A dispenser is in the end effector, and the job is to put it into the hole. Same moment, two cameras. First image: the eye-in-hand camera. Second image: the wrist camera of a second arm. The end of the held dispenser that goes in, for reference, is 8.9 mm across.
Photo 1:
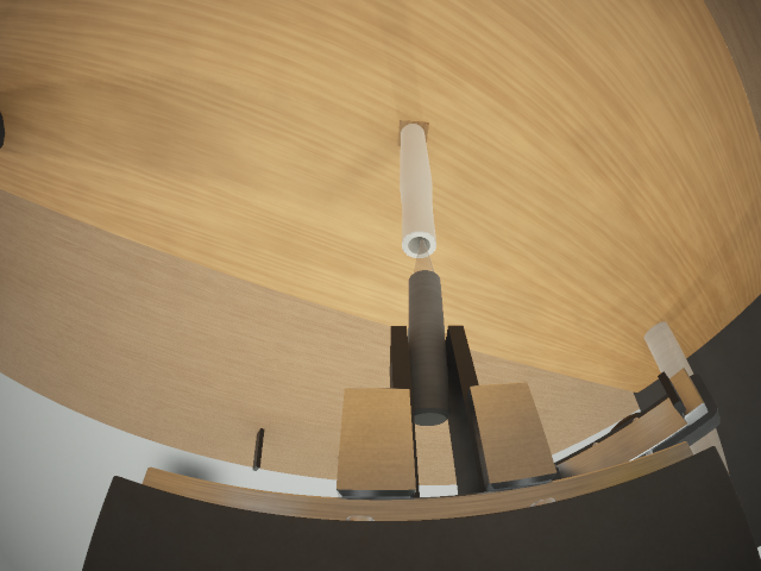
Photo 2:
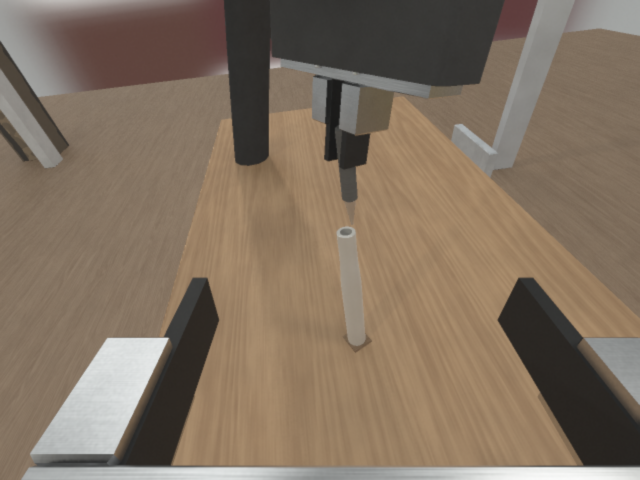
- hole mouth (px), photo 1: (419, 245)
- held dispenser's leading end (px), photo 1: (422, 241)
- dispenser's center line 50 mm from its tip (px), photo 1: (426, 342)
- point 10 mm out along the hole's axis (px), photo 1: (419, 260)
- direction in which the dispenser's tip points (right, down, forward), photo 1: [0.06, -0.71, 0.70]
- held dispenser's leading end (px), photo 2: (352, 224)
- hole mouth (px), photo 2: (346, 231)
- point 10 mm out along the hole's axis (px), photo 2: (344, 221)
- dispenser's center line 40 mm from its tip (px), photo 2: (348, 177)
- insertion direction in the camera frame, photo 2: [0.13, 0.79, 0.60]
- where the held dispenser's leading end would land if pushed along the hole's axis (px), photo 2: (352, 229)
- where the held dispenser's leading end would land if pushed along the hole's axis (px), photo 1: (421, 234)

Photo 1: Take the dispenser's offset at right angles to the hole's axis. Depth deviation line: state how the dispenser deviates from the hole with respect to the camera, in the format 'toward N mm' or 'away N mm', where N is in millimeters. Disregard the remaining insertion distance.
toward 5.9 mm
